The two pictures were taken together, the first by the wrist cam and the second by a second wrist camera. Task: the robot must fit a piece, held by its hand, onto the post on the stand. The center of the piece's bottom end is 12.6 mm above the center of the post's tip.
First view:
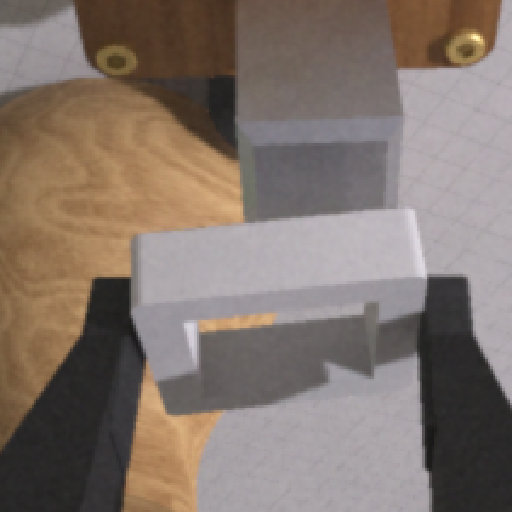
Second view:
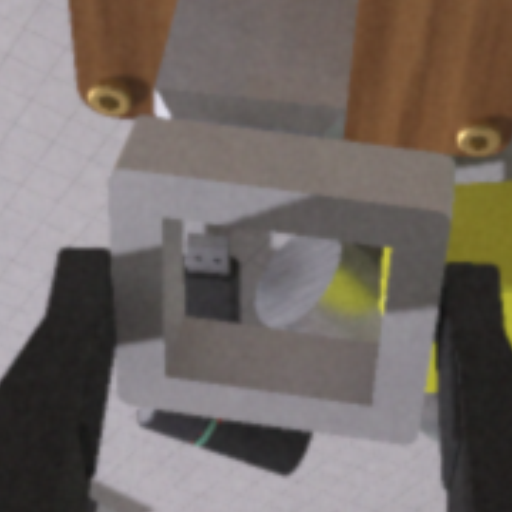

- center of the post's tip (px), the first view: (321, 188)
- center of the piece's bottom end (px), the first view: (279, 285)
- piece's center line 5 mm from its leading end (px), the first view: (282, 323)
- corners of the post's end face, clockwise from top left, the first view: (253, 145), (388, 140), (382, 227), (258, 232)
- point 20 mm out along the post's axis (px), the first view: (330, 319)
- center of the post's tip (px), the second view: (245, 176)
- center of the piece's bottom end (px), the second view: (286, 255)
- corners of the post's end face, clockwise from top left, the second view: (170, 116), (324, 133), (315, 231), (173, 215)
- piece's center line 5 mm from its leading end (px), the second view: (278, 289)
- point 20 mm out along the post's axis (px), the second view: (219, 327)
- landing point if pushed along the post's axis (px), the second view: (298, 163)
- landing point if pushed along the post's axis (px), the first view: (276, 205)
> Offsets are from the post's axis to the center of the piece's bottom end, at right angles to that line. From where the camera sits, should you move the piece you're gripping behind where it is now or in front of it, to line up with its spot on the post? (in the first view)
In front
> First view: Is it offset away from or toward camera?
Away
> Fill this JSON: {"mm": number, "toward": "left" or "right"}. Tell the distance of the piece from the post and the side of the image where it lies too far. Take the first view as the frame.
{"mm": 5.7, "toward": "left"}
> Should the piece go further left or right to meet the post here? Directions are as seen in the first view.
right
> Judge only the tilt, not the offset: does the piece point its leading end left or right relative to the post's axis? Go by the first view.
left
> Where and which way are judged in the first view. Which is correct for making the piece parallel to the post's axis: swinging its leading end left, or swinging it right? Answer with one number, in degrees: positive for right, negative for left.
3
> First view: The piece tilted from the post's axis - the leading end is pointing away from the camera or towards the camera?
towards
